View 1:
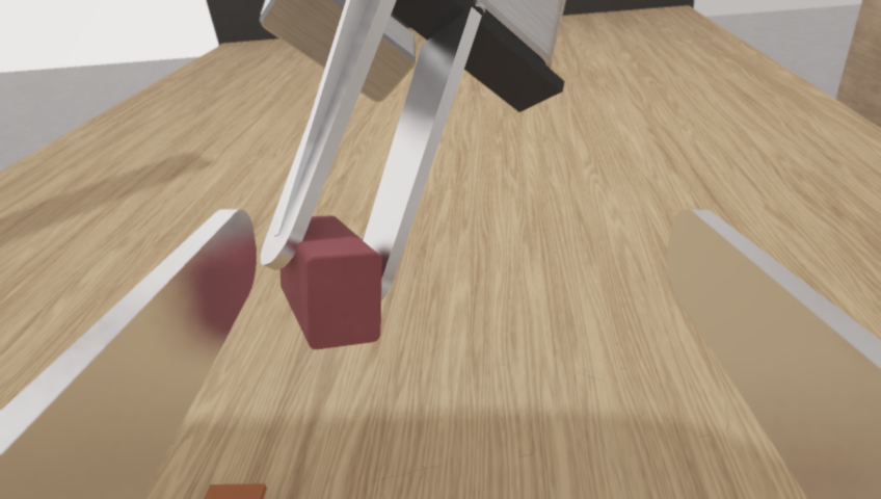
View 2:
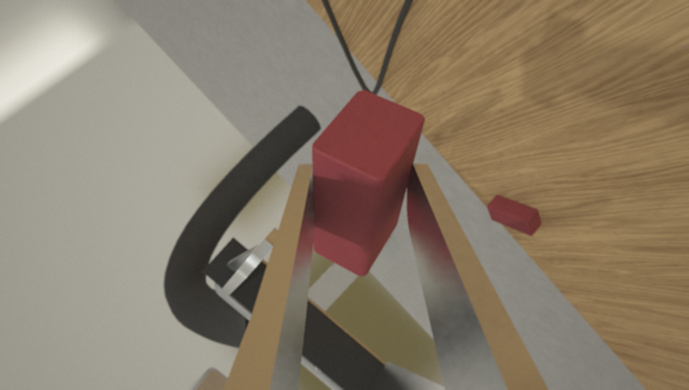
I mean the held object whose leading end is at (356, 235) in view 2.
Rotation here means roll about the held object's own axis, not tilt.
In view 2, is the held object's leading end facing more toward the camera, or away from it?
away
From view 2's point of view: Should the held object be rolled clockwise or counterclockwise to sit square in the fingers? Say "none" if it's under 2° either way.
counterclockwise
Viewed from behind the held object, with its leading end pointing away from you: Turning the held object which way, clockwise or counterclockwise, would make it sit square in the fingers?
counterclockwise
